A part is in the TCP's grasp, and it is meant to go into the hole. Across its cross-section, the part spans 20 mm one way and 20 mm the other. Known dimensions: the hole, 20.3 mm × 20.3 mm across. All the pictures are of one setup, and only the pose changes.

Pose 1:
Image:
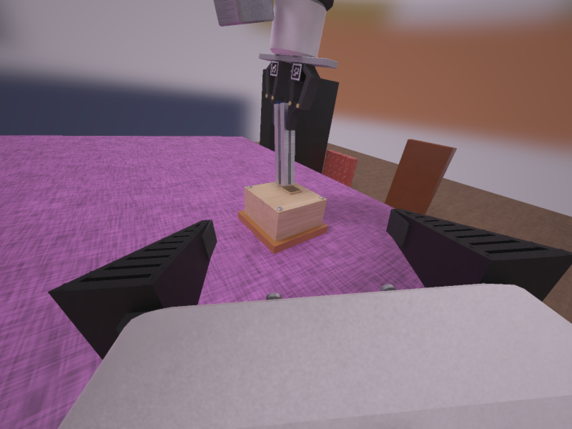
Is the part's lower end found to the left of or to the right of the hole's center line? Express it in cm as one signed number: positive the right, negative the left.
-1.05
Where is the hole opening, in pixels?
(291, 188)
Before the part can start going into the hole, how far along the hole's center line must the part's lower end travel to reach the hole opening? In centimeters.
0.24 cm

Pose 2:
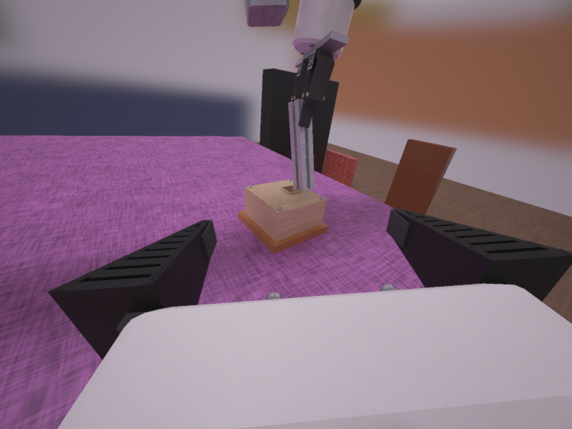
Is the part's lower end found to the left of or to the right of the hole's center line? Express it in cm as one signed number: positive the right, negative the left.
1.71
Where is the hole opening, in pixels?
(291, 188)
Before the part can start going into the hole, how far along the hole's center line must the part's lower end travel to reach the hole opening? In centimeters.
1.04 cm

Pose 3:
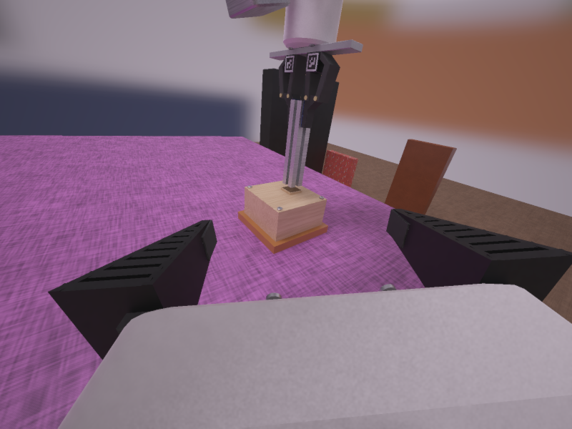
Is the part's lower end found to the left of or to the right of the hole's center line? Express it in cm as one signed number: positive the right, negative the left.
0.00
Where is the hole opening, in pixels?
(291, 188)
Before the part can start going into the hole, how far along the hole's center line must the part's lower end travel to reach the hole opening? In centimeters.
0.70 cm

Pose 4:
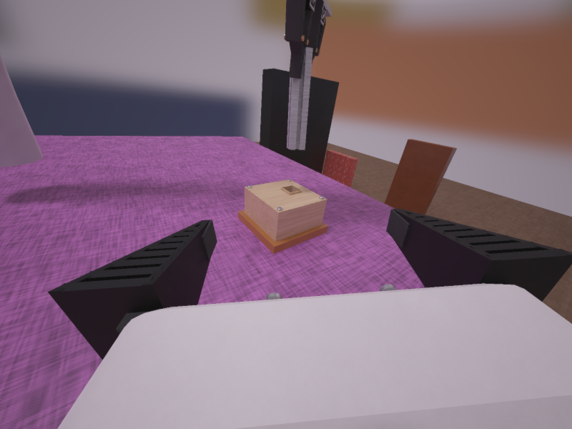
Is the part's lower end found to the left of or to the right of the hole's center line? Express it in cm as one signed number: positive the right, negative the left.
-0.13
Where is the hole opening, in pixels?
(291, 188)
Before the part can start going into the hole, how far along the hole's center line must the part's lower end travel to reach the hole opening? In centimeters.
5.75 cm

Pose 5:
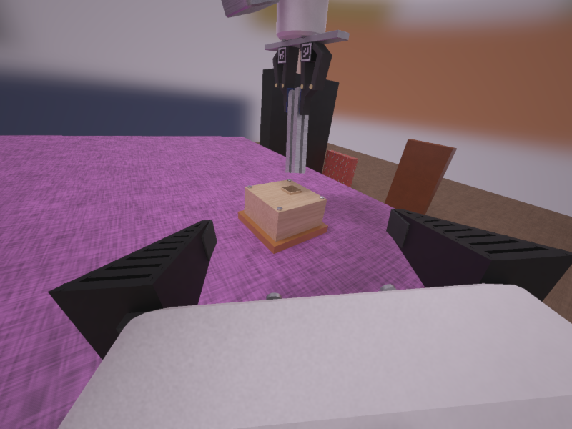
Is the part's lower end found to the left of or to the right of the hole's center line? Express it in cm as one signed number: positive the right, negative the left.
0.25
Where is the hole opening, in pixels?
(291, 188)
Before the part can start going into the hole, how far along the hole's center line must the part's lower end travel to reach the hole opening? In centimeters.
2.34 cm

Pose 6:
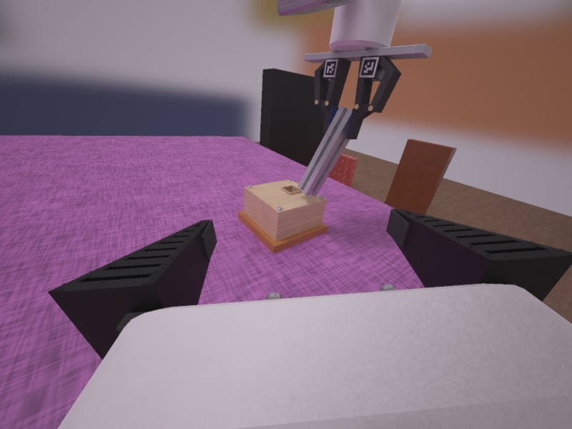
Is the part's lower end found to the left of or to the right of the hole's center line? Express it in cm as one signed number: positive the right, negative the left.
2.13
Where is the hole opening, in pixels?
(291, 188)
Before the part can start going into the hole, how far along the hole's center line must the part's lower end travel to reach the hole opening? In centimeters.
0.80 cm

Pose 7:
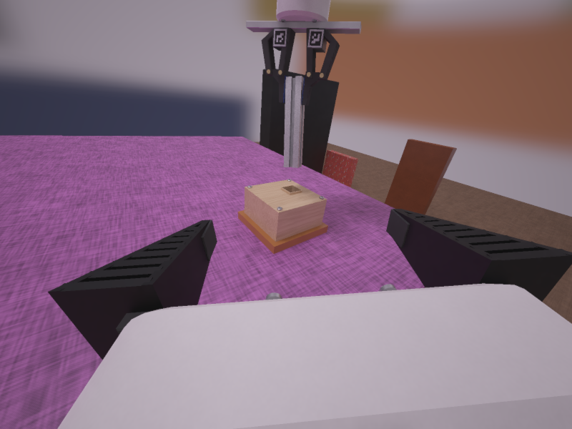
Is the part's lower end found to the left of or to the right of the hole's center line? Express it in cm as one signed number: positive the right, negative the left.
-0.20
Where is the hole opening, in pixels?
(291, 188)
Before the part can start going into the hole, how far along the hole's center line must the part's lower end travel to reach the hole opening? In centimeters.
3.23 cm

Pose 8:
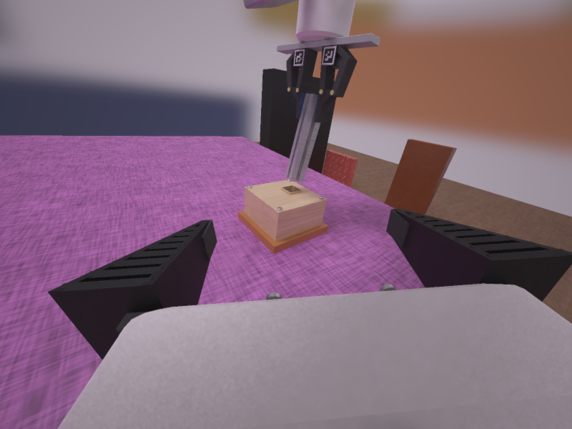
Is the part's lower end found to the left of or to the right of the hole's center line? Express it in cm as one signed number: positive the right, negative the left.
0.15
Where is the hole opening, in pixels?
(291, 188)
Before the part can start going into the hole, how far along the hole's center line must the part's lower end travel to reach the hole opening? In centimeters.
1.52 cm
